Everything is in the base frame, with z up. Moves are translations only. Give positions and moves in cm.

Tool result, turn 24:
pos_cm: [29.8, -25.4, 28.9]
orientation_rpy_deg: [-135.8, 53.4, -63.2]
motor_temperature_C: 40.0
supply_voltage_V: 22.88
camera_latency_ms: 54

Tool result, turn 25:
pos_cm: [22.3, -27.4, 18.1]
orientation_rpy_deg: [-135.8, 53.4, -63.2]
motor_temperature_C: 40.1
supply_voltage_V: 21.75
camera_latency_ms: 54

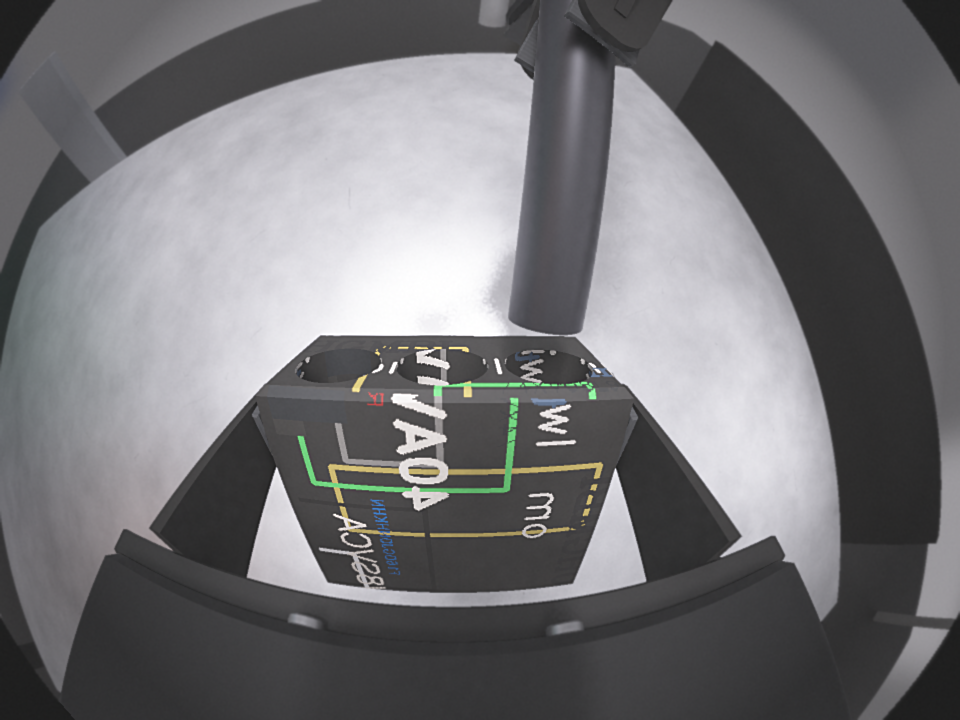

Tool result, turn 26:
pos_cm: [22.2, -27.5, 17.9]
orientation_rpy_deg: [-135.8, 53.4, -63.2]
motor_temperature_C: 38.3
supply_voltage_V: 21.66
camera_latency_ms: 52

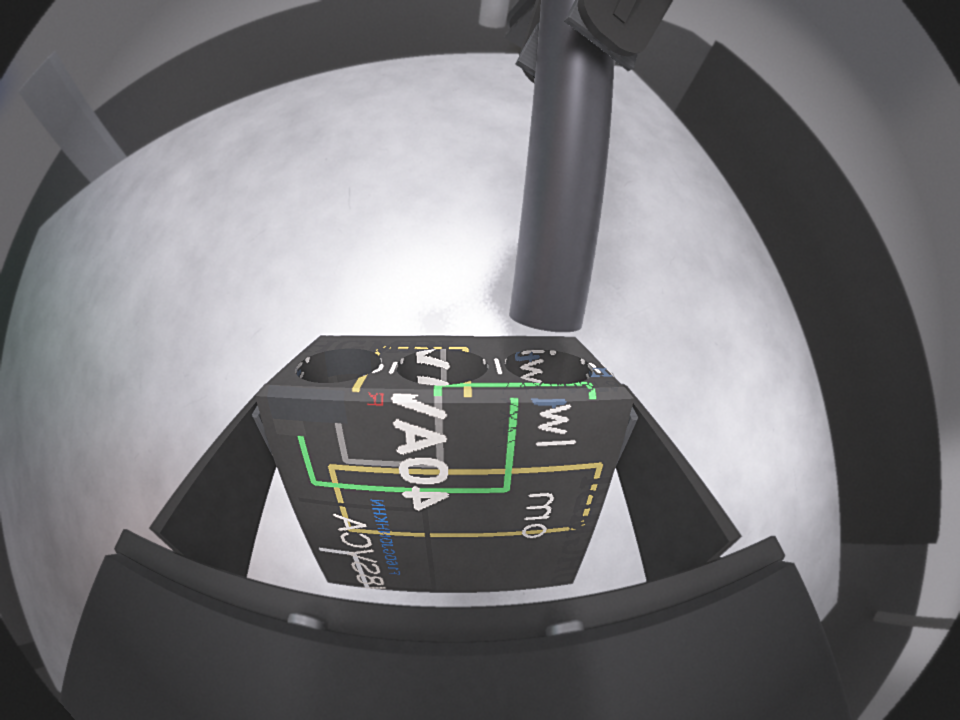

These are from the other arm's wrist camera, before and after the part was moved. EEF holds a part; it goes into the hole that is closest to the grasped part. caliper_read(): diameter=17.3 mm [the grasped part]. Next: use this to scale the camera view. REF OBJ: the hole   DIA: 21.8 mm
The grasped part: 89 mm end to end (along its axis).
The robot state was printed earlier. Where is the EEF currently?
[22.2, -27.5, 17.9]

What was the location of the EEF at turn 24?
[29.8, -25.4, 28.9]
